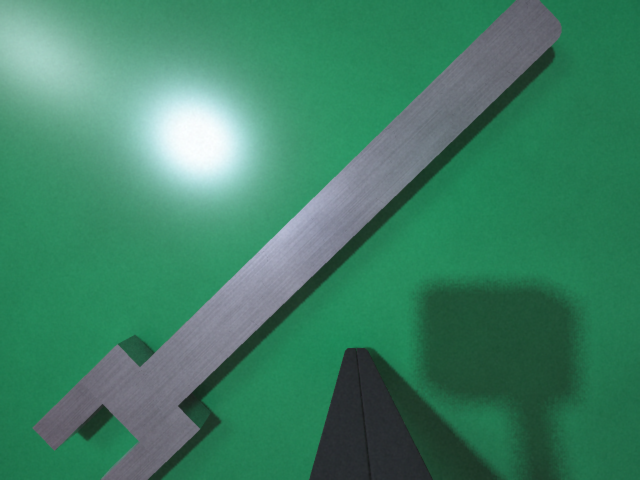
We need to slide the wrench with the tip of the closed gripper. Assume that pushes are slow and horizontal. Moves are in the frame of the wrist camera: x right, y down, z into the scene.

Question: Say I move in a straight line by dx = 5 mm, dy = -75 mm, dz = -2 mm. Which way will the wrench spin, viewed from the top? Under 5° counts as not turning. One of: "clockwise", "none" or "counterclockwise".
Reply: counterclockwise

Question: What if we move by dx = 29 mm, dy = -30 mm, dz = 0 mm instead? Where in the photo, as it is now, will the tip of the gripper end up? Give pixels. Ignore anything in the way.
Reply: (433, 270)
